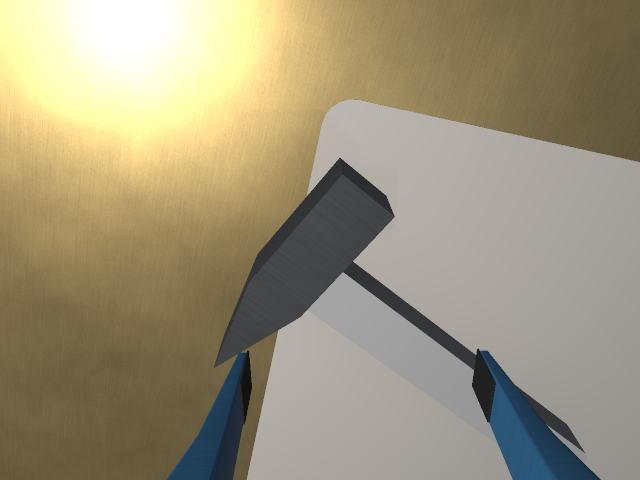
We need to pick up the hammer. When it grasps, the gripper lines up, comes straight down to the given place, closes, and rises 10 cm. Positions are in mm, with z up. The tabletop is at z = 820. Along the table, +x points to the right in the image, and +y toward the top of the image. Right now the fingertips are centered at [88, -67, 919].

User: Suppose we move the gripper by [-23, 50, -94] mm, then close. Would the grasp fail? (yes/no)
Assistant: yes

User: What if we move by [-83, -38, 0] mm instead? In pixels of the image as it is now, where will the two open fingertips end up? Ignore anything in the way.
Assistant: [34, 452] and [239, 451]

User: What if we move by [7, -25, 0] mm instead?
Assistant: [274, 426] and [485, 424]
